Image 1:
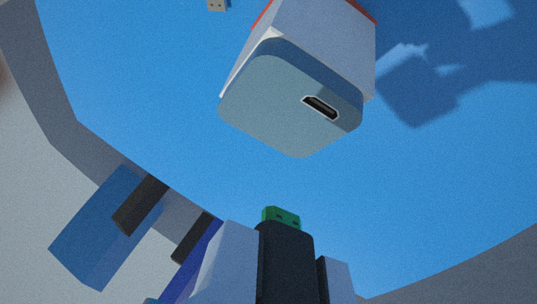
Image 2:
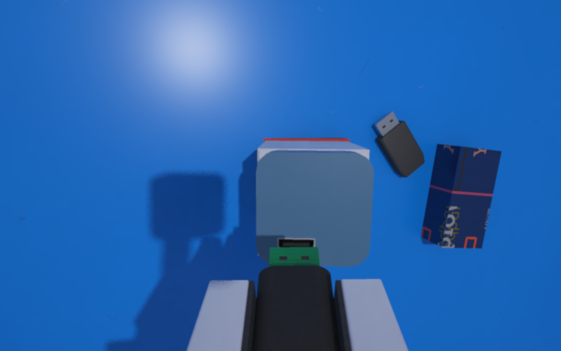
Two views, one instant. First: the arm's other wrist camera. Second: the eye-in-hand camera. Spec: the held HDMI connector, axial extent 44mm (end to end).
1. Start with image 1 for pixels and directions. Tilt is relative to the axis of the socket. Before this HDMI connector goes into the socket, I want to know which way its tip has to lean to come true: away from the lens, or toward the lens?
Toward the lens
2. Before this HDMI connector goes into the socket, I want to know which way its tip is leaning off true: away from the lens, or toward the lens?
Away from the lens
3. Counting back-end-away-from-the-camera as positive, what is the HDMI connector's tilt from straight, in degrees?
-23 degrees
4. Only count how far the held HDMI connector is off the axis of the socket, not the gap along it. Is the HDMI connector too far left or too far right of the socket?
left
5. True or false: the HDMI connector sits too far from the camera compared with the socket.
True
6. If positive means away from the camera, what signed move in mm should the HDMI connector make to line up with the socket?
-12.0 mm
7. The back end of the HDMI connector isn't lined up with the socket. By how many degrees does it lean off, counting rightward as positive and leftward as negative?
+12°
